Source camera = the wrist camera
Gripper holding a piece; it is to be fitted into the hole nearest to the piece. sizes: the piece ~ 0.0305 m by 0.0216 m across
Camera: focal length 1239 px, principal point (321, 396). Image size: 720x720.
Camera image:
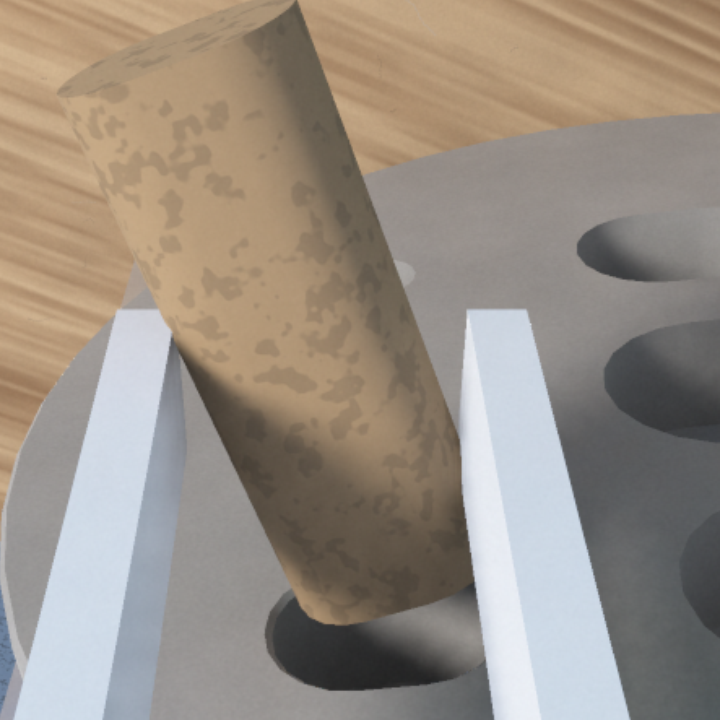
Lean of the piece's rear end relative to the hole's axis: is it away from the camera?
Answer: Yes
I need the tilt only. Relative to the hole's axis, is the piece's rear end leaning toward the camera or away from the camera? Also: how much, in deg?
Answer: Away, 3 deg
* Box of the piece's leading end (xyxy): [299, 510, 495, 624]
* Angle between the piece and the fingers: 97 deg
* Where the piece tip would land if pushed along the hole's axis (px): (400, 609)
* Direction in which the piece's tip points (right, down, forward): [0.35, 0.82, 0.45]
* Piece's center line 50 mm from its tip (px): (270, 269)
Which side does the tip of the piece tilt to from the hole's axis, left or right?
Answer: Right
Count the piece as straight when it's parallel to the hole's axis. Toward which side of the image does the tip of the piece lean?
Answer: Right
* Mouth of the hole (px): (386, 620)
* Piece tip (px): (395, 565)
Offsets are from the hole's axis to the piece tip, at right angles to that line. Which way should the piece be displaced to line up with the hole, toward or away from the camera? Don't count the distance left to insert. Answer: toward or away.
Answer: toward
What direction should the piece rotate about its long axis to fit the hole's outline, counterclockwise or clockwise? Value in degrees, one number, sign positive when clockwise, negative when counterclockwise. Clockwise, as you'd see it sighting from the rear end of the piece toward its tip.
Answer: -1
